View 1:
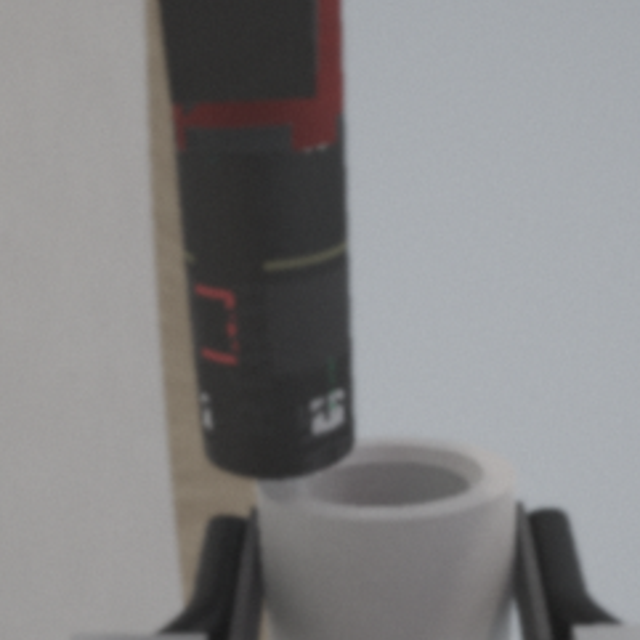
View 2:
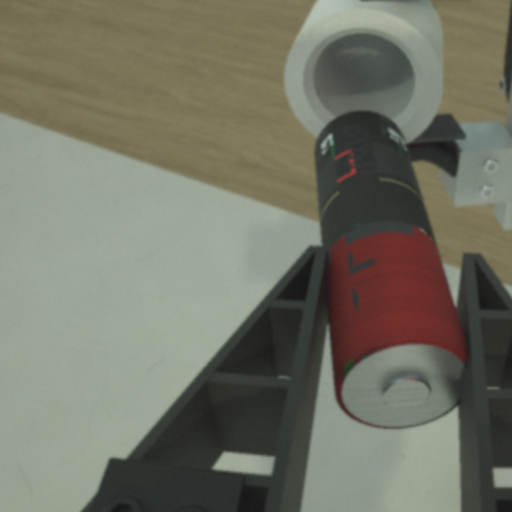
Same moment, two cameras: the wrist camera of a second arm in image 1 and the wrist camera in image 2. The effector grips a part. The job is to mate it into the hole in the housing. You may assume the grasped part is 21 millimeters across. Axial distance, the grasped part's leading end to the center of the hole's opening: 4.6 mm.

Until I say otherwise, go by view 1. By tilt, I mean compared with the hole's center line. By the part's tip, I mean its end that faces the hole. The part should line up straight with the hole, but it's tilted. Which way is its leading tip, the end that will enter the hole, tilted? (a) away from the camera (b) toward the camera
a
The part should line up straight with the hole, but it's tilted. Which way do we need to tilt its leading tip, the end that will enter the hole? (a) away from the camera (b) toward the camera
b
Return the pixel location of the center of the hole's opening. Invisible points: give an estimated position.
[386, 473]
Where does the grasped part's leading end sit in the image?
[279, 444]
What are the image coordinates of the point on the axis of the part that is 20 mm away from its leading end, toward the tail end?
[269, 306]
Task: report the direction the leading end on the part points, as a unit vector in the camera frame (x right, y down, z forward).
[0.02, 0.89, 0.46]
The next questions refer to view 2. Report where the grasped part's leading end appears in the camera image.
[360, 150]
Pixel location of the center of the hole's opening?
[362, 84]
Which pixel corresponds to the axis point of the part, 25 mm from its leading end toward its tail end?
[372, 213]
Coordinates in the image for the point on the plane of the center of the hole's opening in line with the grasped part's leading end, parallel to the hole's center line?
[362, 140]
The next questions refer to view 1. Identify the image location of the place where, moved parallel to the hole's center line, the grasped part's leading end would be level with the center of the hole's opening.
[281, 476]
